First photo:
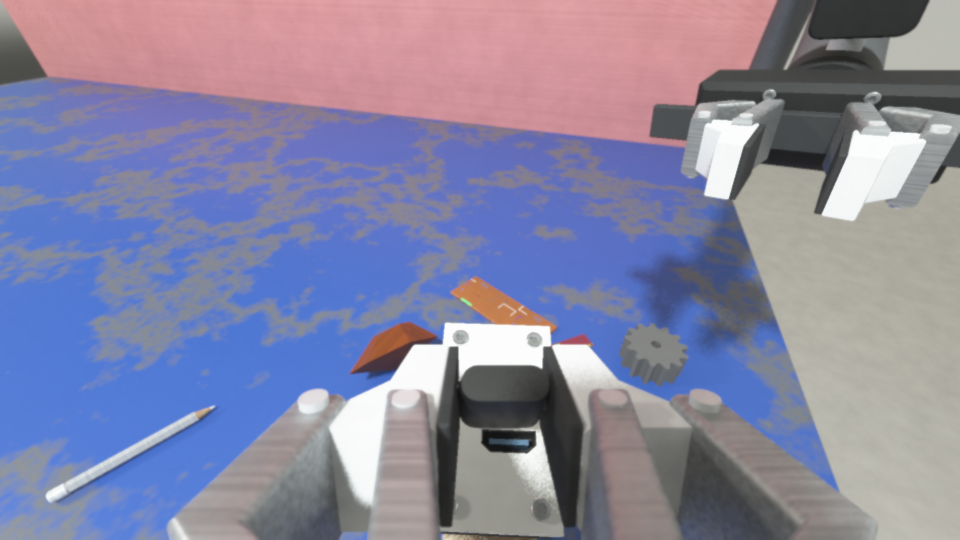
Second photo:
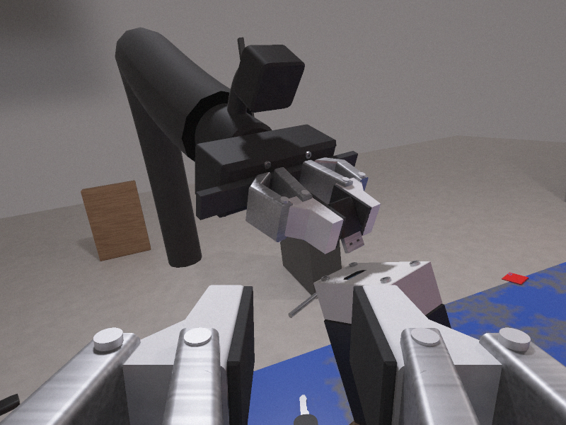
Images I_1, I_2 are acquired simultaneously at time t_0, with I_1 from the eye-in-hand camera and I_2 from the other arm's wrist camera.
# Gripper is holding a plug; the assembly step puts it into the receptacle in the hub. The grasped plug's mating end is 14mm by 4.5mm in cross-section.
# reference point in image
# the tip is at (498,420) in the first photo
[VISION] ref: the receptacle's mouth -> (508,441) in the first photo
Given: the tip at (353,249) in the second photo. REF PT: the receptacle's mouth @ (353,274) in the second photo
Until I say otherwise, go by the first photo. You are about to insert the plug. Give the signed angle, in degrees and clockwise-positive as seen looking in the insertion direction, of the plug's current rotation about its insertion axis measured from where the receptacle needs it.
-2°
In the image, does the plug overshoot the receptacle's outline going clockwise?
No.
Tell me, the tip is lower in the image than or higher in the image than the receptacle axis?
Higher
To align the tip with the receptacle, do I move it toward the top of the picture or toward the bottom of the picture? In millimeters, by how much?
2.4 mm down
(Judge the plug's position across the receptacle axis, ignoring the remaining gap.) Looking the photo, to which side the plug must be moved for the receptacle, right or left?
Right
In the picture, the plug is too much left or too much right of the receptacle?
Too much left
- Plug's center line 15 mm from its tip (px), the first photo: (501,403)
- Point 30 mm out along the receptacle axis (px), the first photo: (516,413)
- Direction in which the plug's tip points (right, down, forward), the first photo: [-0.01, 0.57, 0.82]
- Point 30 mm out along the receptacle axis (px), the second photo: (338,224)
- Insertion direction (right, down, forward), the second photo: [0.29, 0.96, 0.04]
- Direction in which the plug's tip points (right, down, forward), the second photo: [0.31, 0.95, 0.05]
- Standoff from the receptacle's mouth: 14.0 mm
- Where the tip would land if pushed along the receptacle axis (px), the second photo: (360,272)
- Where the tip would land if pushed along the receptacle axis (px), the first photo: (496,432)
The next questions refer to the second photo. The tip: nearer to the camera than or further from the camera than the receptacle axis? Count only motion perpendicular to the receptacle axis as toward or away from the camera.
Further
